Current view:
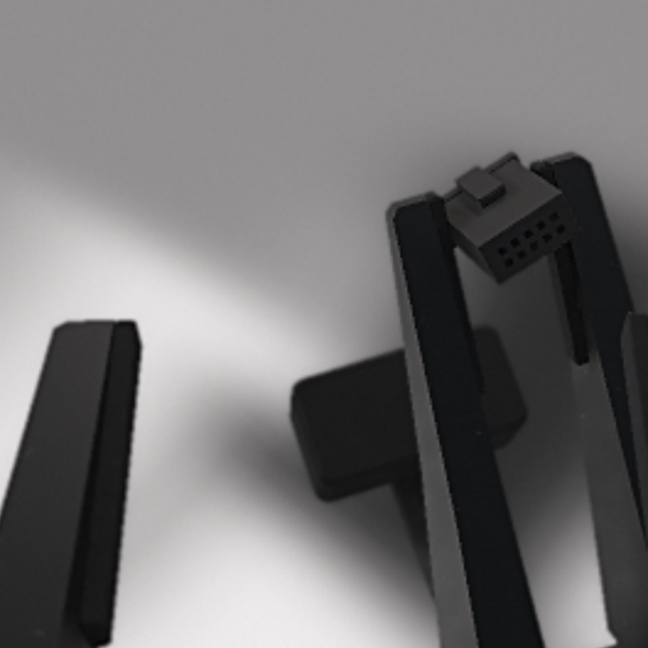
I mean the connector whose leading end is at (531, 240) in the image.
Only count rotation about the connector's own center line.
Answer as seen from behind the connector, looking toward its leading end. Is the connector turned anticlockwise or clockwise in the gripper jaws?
clockwise
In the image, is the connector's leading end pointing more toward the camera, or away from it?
toward
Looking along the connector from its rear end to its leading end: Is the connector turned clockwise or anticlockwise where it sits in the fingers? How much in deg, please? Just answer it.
clockwise, 17.1°
